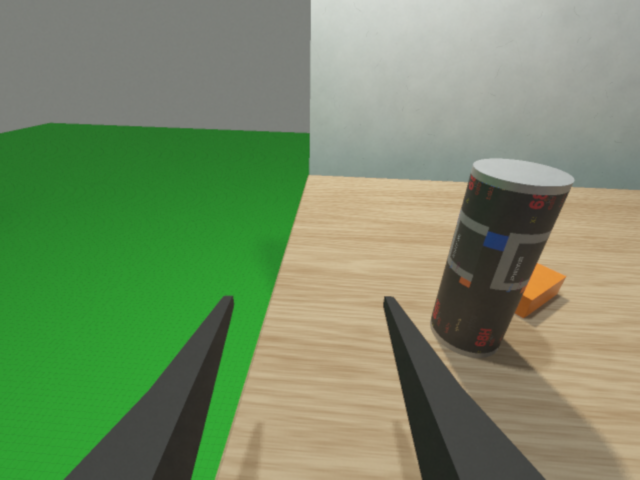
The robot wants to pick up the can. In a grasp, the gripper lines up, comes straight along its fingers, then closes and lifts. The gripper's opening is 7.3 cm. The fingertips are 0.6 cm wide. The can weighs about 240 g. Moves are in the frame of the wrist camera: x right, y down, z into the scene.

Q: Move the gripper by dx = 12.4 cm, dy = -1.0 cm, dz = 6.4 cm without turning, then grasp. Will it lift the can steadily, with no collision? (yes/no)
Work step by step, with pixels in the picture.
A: Open fingertips: [438, 266] and [542, 267]
Their height above the table: 6.7 cm
Way in: clear.
The fingers overlap it by 2.1 cm from their tips.
Width at the pads: 5.1 cm
Once gripped, the pads press on it about 10° from head-on.
Weight: about 240 g
Center of mass: [487, 263]
The pads can hold that.
Answer: yes

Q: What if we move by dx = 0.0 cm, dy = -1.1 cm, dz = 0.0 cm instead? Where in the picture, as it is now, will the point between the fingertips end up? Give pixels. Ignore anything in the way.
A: [309, 276]

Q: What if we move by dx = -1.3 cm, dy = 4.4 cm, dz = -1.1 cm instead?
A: [280, 401]

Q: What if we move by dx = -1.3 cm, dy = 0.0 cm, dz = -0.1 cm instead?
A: [281, 300]

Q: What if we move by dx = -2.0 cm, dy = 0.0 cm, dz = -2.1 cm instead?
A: [259, 309]
